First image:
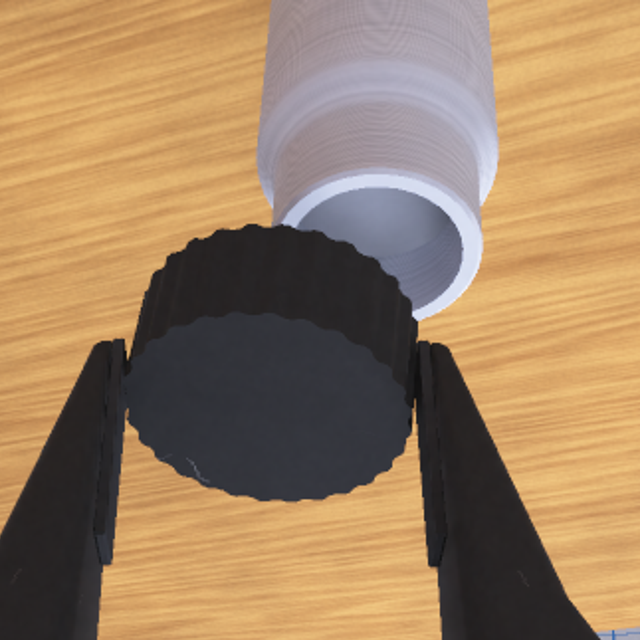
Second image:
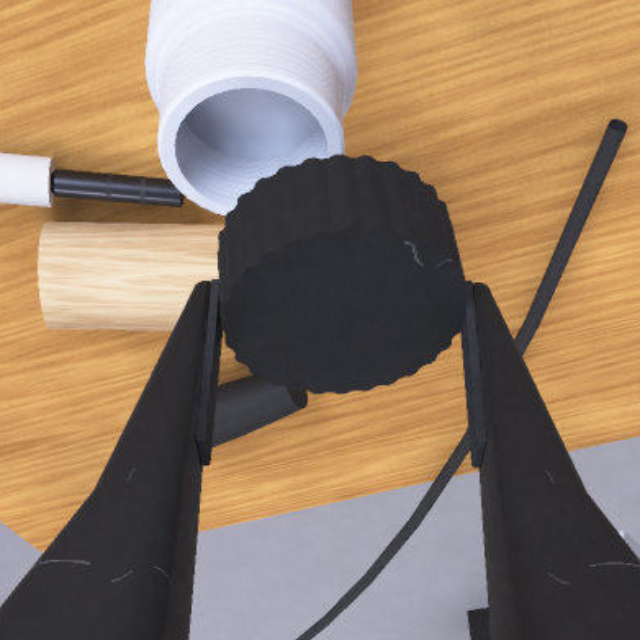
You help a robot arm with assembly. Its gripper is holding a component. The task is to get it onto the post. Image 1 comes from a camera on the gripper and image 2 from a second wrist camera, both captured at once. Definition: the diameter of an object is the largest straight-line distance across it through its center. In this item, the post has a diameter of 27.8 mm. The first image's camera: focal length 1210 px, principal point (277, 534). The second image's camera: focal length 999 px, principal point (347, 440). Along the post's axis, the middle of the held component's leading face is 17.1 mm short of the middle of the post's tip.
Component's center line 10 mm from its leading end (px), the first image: (269, 393)
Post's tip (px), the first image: (375, 256)
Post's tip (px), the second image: (251, 153)
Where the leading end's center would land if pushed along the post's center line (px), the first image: (286, 234)
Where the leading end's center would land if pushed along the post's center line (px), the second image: (330, 167)
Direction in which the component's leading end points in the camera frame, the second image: [-0.11, -0.82, 0.56]

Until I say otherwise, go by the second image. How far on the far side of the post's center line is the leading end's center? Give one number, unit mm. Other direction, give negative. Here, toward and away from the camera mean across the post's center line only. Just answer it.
+3.0

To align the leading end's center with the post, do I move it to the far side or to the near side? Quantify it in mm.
3.0 mm to the near side
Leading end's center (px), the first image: (279, 331)
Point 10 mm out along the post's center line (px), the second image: (251, 199)
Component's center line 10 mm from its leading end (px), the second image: (343, 300)
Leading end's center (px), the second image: (335, 248)

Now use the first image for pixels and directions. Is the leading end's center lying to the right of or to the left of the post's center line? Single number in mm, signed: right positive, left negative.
-11.7
